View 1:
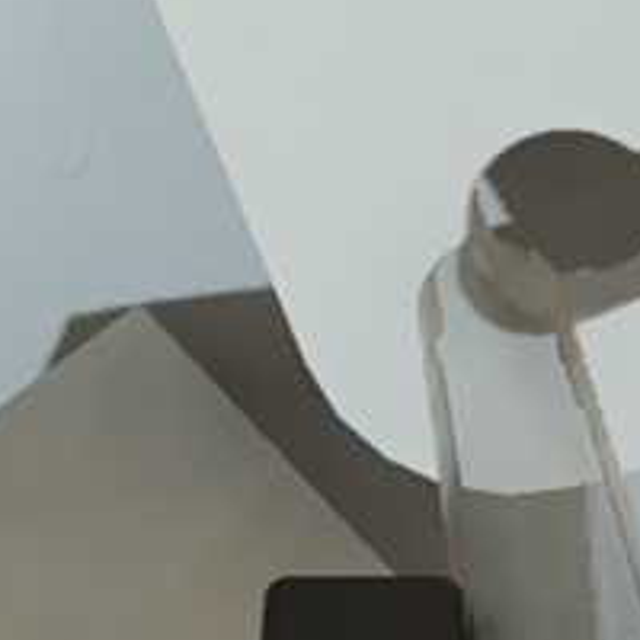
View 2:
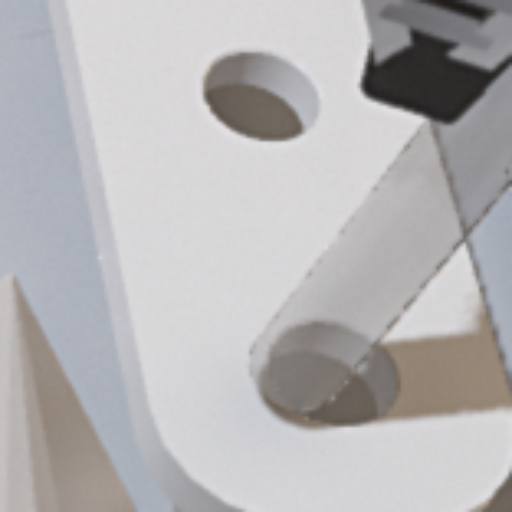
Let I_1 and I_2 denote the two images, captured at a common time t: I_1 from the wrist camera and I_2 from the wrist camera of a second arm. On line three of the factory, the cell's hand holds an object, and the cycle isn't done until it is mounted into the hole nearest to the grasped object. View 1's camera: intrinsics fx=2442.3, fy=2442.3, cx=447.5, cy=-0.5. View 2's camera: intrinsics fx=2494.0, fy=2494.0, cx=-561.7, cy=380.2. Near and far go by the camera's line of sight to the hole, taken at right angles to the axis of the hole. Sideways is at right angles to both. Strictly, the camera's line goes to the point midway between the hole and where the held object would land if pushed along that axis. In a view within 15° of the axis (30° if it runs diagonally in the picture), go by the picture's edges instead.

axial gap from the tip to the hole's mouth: 2 mm
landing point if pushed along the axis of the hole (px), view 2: (279, 392)
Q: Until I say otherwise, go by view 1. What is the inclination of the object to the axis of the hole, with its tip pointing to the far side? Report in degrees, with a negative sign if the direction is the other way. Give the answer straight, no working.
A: 8
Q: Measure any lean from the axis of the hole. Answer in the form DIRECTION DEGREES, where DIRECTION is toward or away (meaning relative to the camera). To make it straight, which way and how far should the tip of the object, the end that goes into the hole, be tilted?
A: toward 8
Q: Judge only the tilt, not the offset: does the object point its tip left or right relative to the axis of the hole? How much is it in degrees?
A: 8° left
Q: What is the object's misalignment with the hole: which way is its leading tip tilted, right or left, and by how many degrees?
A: Left, 8 degrees
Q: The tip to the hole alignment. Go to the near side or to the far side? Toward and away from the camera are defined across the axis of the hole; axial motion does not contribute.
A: near side
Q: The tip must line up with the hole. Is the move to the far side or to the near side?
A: near side
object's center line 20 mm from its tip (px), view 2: (402, 234)
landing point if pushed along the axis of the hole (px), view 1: (493, 283)
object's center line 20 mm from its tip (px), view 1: (523, 450)
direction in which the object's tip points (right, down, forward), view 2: [-0.20, 0.59, 0.79]
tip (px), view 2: (288, 377)
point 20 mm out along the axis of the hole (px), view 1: (550, 402)
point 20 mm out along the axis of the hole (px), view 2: (410, 239)
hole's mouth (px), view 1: (570, 224)
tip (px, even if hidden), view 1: (490, 304)
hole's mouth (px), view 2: (333, 371)
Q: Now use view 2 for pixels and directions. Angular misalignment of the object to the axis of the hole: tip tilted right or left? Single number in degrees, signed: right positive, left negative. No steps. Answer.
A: -7
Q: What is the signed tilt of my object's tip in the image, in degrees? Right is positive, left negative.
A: -7°
